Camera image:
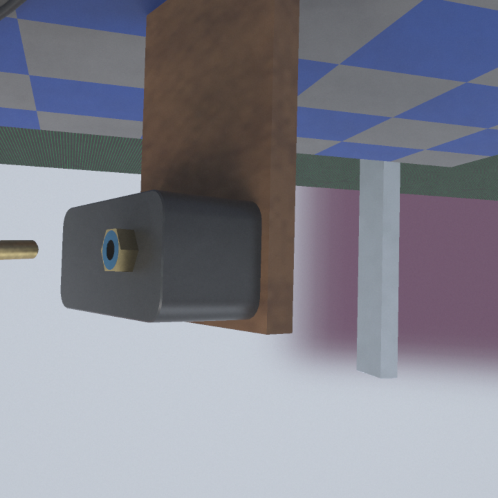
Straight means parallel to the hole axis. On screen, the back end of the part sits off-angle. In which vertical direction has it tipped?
Down

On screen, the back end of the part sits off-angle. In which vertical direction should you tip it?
Up

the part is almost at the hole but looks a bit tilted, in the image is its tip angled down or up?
its tip is angled up.

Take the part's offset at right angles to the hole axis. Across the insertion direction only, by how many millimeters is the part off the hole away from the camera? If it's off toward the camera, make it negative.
+2.2 mm

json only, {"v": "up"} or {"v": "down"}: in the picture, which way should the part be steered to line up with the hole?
{"v": "up"}

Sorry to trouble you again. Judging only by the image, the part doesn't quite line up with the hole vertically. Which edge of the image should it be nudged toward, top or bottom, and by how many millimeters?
Top, 0.6 mm

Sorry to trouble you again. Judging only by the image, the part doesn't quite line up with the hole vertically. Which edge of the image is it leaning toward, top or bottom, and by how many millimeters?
Bottom, 0.6 mm

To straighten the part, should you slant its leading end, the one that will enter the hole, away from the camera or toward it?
toward

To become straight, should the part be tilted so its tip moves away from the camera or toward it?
It should be tilted so its tip moves toward the camera.
